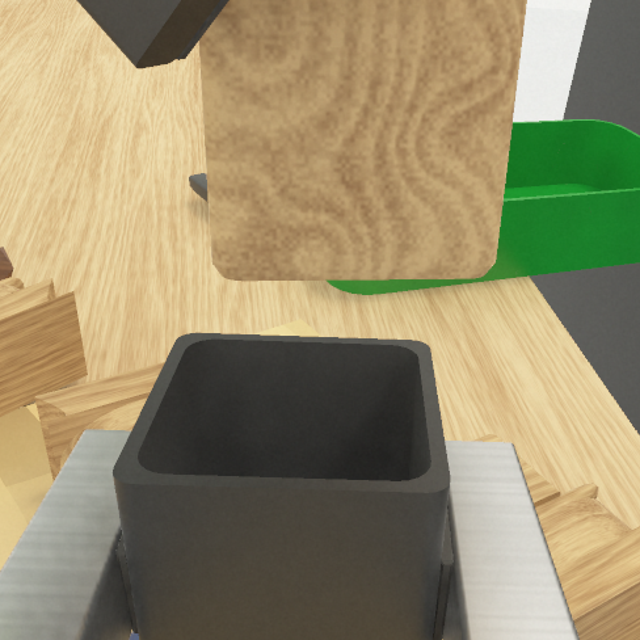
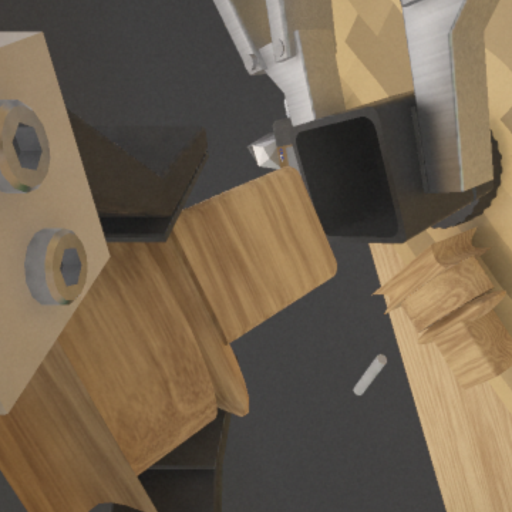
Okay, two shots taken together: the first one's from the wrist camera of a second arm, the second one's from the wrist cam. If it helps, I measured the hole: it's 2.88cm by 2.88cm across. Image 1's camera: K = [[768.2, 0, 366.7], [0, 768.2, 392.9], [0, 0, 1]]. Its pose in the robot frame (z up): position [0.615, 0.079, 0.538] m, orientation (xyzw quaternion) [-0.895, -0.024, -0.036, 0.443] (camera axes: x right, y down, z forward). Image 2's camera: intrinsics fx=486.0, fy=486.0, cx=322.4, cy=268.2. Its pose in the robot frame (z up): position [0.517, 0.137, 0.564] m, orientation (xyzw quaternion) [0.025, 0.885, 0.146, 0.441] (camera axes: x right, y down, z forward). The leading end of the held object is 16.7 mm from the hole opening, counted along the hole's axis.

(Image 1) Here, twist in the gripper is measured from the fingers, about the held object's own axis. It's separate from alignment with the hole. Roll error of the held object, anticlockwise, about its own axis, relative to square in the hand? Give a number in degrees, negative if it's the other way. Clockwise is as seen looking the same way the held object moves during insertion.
30

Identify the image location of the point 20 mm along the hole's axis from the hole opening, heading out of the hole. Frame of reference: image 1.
[292, 223]

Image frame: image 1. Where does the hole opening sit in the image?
[294, 399]

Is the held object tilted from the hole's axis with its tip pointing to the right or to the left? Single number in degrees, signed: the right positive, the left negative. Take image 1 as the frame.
0

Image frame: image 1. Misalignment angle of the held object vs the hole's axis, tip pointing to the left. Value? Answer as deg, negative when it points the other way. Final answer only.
0

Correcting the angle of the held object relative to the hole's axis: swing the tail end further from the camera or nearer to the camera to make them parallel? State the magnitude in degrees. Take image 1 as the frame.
nearer, 2 degrees

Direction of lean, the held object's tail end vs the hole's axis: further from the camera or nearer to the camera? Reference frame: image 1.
further

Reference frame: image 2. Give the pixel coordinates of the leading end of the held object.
[287, 226]

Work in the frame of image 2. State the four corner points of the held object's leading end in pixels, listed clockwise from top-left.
[241, 187], [296, 165], [340, 270], [280, 275]

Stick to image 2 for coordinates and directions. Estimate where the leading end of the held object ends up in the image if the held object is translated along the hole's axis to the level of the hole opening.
[336, 204]

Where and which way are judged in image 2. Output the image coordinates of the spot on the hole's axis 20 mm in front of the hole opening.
[282, 209]

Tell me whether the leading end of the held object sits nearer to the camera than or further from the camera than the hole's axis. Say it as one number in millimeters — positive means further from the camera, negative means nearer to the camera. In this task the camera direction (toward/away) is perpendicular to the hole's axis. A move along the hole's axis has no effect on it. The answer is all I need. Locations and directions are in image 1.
5.1

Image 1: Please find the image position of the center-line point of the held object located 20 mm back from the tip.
[348, 31]

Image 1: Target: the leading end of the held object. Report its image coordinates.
[343, 239]

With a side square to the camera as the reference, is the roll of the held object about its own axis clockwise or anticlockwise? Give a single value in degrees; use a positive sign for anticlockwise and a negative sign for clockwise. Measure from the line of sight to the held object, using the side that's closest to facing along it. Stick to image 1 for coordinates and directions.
7

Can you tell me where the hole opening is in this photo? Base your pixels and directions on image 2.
[344, 182]

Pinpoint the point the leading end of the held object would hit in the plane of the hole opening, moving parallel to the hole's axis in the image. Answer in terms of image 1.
[340, 377]

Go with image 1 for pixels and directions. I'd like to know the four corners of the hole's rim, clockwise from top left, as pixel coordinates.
[190, 338], [417, 345], [433, 482], [128, 473]

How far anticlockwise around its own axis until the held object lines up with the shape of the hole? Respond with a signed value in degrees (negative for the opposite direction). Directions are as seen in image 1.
-8

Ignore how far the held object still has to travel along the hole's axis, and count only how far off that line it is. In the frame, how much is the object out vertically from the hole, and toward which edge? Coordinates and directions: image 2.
4.1 mm, toward the bottom edge

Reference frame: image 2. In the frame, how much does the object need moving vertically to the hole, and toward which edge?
4.1 mm, toward the top edge

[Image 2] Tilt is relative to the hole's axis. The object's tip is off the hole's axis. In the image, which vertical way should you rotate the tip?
Down

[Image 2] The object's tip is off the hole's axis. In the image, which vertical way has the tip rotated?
Up
